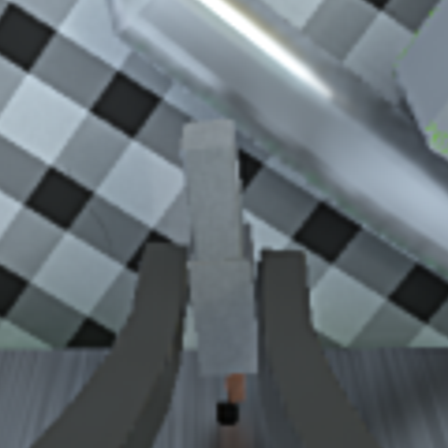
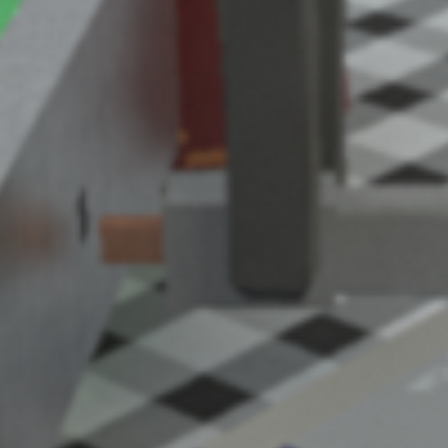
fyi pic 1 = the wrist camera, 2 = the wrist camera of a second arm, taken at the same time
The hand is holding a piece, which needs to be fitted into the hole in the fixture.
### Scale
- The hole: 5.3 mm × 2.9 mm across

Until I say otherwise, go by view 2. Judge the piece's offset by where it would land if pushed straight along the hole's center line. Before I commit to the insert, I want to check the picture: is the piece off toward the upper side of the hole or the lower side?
It's off toward the lower side in the picture.

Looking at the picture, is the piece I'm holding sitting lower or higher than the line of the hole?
lower

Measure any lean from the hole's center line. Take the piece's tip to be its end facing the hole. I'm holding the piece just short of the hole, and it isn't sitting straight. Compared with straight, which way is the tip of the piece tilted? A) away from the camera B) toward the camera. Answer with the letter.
B

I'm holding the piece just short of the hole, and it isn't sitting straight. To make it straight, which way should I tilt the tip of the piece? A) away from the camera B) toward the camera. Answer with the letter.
A

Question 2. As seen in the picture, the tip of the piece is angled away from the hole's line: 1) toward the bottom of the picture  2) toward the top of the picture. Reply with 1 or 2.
1

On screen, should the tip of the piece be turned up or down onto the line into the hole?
up
